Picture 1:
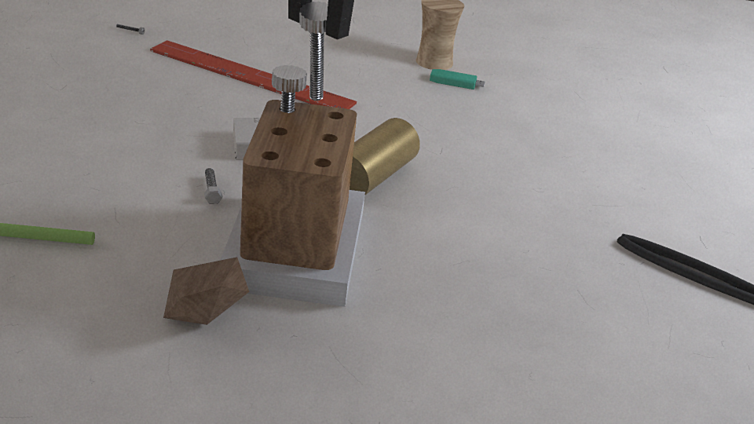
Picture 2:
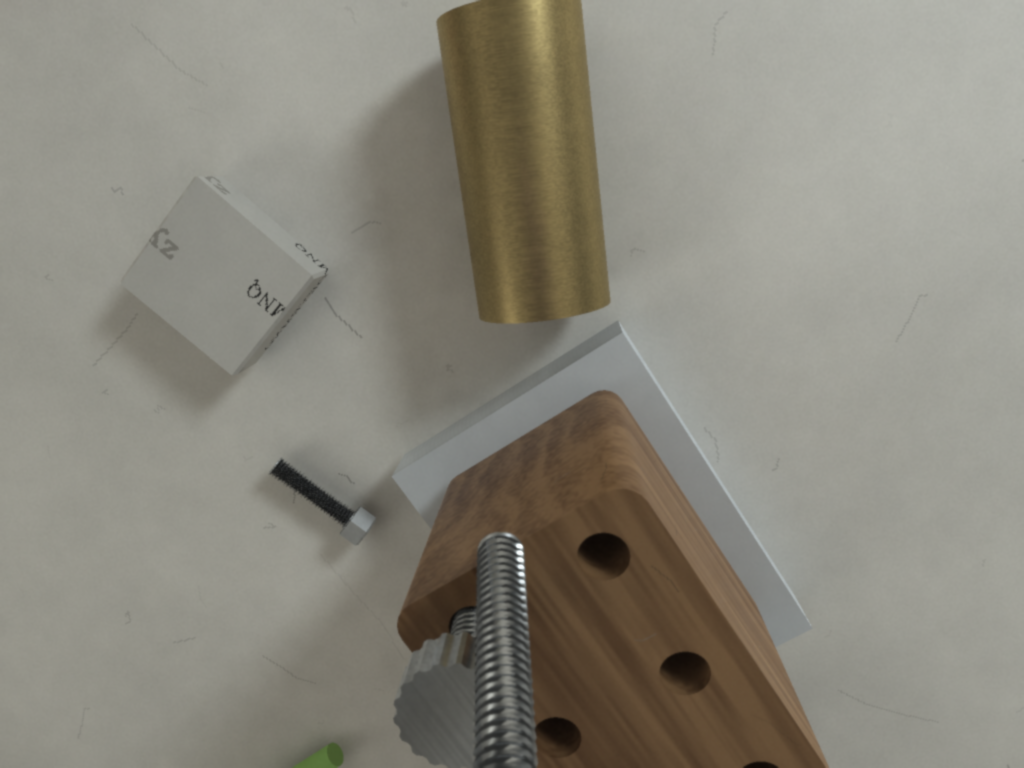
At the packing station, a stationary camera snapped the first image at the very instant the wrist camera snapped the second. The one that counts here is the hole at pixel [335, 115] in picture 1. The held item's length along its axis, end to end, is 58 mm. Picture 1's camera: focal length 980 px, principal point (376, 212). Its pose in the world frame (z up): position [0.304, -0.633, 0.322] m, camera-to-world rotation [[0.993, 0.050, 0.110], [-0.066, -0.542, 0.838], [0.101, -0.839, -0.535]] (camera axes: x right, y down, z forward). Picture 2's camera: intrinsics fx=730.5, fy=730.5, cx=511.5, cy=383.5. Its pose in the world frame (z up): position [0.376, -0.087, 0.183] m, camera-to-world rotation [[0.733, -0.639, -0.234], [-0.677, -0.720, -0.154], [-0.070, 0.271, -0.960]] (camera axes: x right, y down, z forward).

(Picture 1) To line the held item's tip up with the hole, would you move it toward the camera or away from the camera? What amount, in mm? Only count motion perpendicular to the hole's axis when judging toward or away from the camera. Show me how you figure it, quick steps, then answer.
Picture 1: tip at (316, 97), hole at (335, 115)
Picture 2: tip at (500, 549), hole at (603, 556)
Let g be the gap along the axis, d the offset away from picture 1's camera, and s the offset to the right in picture 1
s ≈ -11.7 mm
In picture 1 it looks 9.5 mm out along the axis: 0.89 g + 0.45 d + 0.01 s = 9.5
In picture 2 it looks -2.5 mm out along the axis: 0.49 g - 0.74 d - 0.47 s = -2.5
Solving: g = 4.0 mm, d = 13.5 mm
So: Toward, 13.5 mm

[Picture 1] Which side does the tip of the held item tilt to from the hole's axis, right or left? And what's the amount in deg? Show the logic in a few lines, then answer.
Tip at (316, 97)
50 mm back along its center line: (317, 23)
If it were straight, that would be at (322, 14)
The difference has a component of 4.3 px left
At about 1.85 px/mm, that's 4.3 / 1.85 = 2.3 mm
Its rear end leans asin(2.3 / 50) = 3° that way, so its tip points right
So: Right, 3°

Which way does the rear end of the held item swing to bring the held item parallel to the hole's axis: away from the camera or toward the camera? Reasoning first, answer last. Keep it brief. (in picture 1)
Tip at (316, 97)
50 mm back along its center line: (317, 23)
If it were straight, that would be at (322, 14)
The difference has a component of 7.2 px toward the camera
At about 0.69 px/mm, that's 7.2 / 0.69 = 10.4 mm
Its rear end leans asin(10.4 / 50) = 12° that way, so its tip points away from the camera
So: Away
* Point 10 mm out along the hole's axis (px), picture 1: (336, 99)
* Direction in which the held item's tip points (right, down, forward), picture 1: [-0.05, 0.71, 0.70]
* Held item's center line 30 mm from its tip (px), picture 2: (503, 698)
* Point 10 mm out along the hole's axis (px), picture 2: (606, 588)
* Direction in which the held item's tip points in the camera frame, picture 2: [-0.03, -0.45, 0.89]
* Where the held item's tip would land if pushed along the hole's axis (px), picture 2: (502, 538)
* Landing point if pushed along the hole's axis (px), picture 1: (315, 103)

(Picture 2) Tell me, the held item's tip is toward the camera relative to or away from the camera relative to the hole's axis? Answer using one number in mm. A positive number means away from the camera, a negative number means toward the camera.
-2.7

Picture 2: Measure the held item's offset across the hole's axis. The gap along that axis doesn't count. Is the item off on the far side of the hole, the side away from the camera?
No

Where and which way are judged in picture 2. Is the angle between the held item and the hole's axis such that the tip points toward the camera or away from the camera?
Toward

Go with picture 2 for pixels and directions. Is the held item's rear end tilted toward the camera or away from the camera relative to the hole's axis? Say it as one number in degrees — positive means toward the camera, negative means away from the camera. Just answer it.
-11

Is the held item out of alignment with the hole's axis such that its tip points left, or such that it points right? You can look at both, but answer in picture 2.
Left
